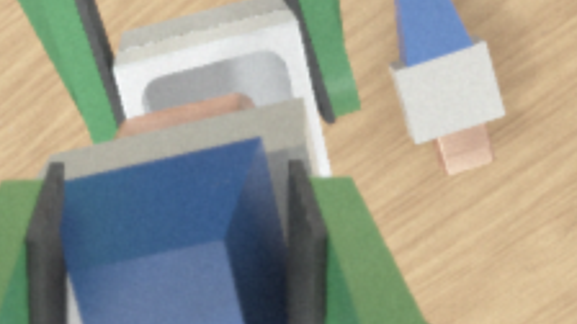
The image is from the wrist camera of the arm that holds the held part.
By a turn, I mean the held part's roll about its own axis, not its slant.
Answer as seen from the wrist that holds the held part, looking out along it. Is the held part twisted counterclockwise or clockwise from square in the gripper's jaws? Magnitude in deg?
counterclockwise, 13°

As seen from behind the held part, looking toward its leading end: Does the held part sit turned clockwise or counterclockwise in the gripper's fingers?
counterclockwise

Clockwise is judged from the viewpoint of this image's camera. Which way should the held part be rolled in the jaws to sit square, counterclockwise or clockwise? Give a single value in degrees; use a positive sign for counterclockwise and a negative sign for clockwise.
-13

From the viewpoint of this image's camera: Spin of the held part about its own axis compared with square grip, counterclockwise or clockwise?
counterclockwise
